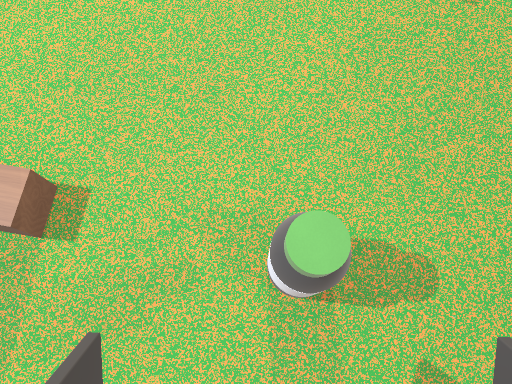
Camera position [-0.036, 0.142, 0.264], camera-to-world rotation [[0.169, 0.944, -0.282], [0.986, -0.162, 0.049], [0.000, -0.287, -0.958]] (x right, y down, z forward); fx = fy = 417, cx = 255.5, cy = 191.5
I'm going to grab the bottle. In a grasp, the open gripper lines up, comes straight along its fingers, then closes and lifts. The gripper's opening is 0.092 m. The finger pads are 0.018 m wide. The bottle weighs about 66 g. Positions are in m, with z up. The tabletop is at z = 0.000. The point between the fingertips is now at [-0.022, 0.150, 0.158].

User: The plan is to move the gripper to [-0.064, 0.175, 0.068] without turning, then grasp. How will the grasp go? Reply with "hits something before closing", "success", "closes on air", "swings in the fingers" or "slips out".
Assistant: success

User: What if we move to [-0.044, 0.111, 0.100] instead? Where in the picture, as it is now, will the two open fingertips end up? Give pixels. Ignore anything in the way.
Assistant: [51, 305] and [293, 308]

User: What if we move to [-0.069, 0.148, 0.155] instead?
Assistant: [89, 186] and [424, 189]

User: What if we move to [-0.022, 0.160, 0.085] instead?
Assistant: [192, 341] and [419, 344]
